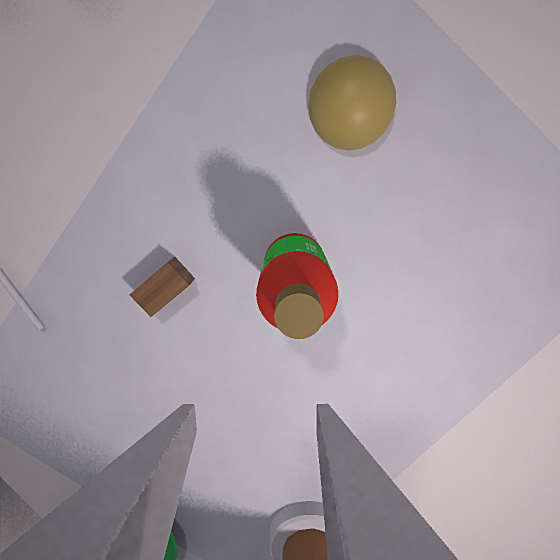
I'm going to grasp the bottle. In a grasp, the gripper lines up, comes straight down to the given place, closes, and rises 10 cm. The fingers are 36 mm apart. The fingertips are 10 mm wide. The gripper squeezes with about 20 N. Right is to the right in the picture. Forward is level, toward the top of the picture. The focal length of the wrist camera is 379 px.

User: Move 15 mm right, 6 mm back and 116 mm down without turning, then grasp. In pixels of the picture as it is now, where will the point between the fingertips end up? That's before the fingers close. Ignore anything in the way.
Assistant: (296, 304)

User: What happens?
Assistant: It's held firmly, and lifts cleanly.

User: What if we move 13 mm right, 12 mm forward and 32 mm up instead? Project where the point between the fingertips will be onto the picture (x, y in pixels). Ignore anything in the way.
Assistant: (304, 466)

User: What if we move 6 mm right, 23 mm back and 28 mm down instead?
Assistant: (278, 423)

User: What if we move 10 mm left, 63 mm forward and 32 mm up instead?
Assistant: (174, 217)

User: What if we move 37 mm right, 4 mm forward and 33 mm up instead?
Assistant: (419, 499)

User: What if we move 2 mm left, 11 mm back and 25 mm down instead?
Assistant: (256, 401)

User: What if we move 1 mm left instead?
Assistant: (253, 417)

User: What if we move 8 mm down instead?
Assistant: (258, 400)

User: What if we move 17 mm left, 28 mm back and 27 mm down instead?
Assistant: (218, 435)
